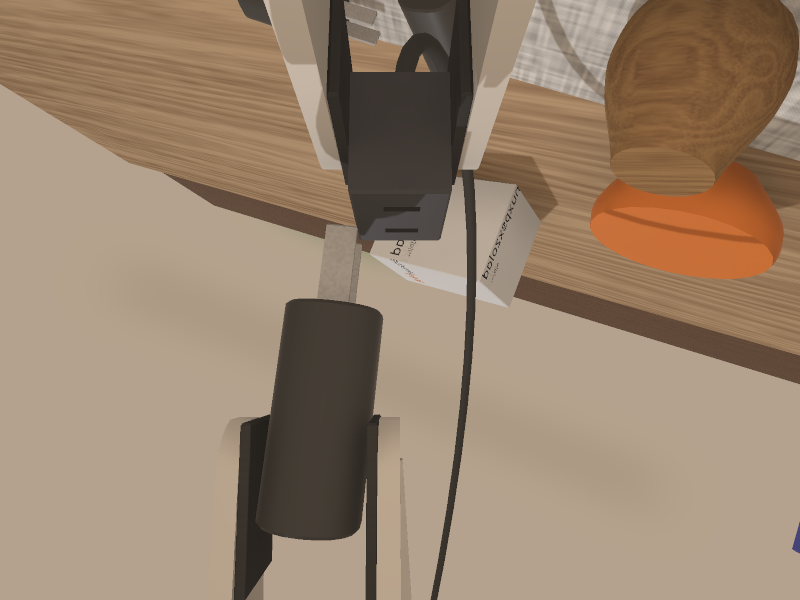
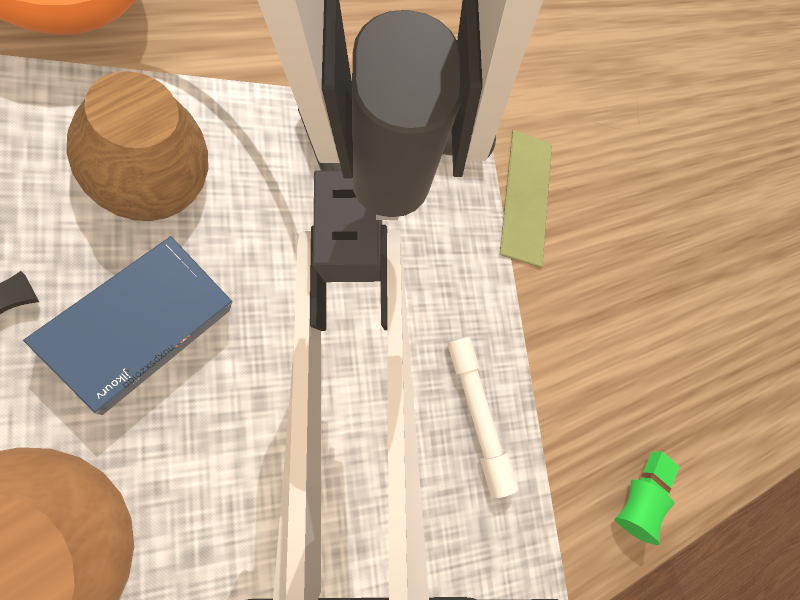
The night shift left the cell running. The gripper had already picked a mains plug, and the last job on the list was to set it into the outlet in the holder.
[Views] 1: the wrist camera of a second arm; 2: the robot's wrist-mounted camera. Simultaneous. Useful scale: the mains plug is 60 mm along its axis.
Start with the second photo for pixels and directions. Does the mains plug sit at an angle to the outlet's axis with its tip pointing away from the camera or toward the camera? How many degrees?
0°
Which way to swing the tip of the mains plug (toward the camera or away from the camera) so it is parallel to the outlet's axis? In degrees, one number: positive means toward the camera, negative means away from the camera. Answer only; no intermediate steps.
0
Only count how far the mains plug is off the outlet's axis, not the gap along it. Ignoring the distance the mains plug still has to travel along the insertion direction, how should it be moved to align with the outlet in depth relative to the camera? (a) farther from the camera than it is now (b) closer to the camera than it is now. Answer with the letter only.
b
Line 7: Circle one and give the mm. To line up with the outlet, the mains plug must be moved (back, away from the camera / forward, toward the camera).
Forward, toward the camera, 2 mm
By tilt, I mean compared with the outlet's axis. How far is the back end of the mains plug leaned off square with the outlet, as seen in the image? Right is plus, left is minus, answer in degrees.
6°
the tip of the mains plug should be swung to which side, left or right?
right
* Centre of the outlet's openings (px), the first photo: [401, 220]
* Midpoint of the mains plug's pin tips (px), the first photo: [345, 234]
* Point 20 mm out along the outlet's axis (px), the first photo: [401, 314]
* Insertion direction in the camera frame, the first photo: [0.00, -0.98, 0.20]
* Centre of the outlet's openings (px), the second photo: [344, 214]
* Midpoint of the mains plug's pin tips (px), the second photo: [386, 197]
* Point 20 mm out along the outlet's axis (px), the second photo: [335, 188]
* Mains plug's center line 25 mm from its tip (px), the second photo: [393, 157]
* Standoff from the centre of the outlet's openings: 0.002 m
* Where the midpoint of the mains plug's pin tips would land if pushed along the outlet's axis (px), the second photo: [386, 199]
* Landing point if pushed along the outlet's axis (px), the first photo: [345, 227]
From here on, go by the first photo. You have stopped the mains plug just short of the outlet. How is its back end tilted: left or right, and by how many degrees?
Left, 6°
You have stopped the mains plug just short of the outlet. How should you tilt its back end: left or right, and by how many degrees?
Right, 6°
